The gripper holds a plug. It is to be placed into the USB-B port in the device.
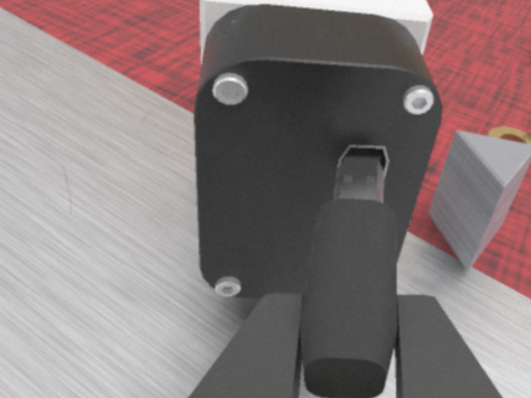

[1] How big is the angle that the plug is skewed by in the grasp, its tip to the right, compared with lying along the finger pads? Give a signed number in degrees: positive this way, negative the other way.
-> 2.5

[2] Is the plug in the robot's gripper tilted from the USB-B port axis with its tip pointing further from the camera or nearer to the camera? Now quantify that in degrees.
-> 3.9° further

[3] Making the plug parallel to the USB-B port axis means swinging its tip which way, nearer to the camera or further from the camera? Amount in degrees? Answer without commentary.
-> 3.9° nearer

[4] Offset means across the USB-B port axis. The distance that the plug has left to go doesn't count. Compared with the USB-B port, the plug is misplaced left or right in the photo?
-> Left
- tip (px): (360, 173)
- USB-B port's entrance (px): (363, 163)
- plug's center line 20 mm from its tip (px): (353, 265)
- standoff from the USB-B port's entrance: 3.4 mm
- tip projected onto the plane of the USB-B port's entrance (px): (357, 160)
